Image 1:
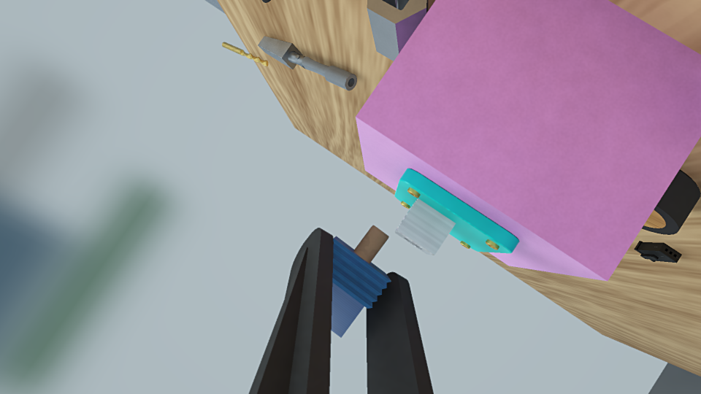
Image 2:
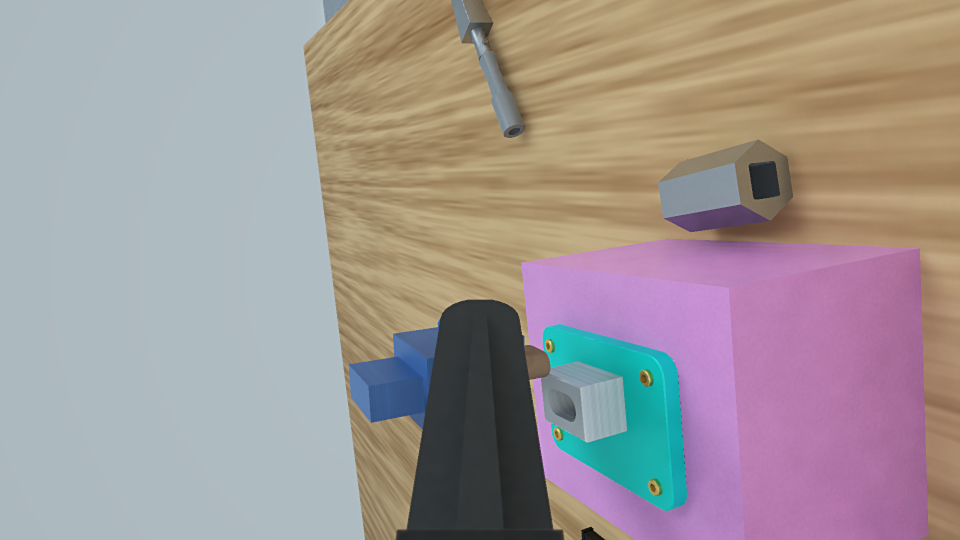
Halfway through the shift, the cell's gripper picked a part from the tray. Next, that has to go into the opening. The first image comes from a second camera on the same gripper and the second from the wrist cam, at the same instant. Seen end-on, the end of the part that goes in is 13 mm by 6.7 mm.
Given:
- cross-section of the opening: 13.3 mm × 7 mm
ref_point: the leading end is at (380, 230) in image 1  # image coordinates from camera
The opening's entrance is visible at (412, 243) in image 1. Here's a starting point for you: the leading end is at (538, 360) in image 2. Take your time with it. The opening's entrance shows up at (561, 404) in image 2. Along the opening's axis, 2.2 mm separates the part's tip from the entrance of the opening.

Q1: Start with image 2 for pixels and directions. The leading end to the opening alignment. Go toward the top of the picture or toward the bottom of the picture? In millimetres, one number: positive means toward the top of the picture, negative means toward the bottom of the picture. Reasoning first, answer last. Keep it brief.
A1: Leading end at (538, 360), opening at (561, 404)
Gap along the axis ≈ 2.2 mm
Pushed straight in, it lands at (545, 358)
Its miss has a component of 48.8 px toward the top of the picture
Scale that way ≈ 3.99 px/mm
Offset = 48.8 / 3.99 = 12.2 mm
=> -12.2

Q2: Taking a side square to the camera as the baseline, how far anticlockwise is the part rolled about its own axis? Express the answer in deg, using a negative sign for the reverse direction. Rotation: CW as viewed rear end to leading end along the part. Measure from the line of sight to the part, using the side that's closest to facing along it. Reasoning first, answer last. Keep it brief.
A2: Across its leading end, its midline runs from (538, 348) to (538, 372)
Square to the camera, that would run from (536, 348) to (540, 372)
So it's rolled about 19° clockwise
=> -19

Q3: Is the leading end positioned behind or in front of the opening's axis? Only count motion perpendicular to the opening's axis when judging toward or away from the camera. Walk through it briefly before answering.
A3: Image 2: leading end at (538, 360), opening at (561, 404)
Image 1: leading end at (380, 230), opening at (412, 243)
Let g be the gap along the axis, d the offset away from image 2's camera, and s the offset downward in image 2
s ≈ -12.2 mm
In image 2 it looks 2.6 mm out along the axis: 0.89 g + 0.46 d + 0.02 s = 2.6
In image 1 it looks 2.4 mm out along the axis: 1.0 g + 0.04 d - 0.01 s = 2.4
Solving: g = 2.2 mm, d = 1.9 mm
=> behind

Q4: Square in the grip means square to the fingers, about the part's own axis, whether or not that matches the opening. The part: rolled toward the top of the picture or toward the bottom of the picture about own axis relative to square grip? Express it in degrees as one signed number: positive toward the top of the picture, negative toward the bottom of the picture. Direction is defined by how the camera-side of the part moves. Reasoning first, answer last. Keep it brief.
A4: Across its leading end, its midline runs from (538, 348) to (538, 372)
Square in the fingers, that would run from (539, 349) to (536, 370)
So it's rolled about 17° toward the top of the picture
=> 17
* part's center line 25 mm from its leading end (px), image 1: (336, 290)
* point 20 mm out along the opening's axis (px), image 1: (378, 294)
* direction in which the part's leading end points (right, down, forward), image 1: [0.60, -0.80, 0.04]
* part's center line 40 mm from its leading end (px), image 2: (388, 387)
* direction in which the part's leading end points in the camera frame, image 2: [0.91, -0.10, 0.40]
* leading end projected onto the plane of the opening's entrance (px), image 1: (384, 225)
